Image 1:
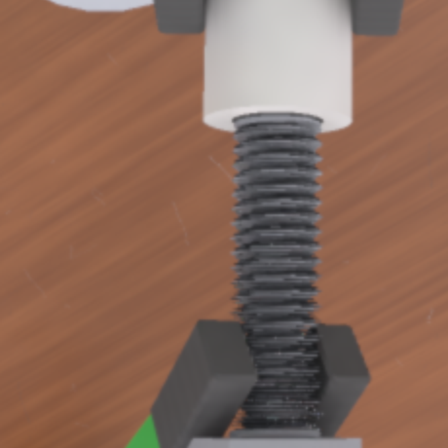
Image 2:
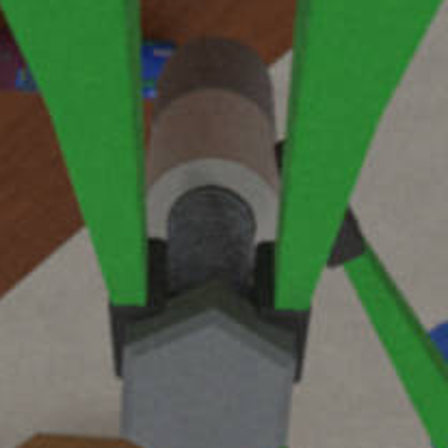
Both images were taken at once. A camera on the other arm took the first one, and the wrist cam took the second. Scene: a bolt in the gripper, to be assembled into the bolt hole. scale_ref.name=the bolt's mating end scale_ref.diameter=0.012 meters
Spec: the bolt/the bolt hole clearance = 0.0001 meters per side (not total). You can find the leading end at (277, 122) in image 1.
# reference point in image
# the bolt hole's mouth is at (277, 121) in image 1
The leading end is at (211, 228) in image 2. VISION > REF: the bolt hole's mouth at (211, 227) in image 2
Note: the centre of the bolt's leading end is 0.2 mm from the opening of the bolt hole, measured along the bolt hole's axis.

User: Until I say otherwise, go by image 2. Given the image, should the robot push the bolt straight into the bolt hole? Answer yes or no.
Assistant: Yes. It's lined up and straight, so guide it straight in.
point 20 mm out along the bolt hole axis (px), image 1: (276, 273)
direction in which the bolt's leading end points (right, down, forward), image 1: [0.00, -0.97, 0.24]
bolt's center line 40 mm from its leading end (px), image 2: (207, 365)
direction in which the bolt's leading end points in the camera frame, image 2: [0.00, -0.50, 0.87]
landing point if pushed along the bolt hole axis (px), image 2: (211, 227)
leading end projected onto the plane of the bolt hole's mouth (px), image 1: (277, 121)
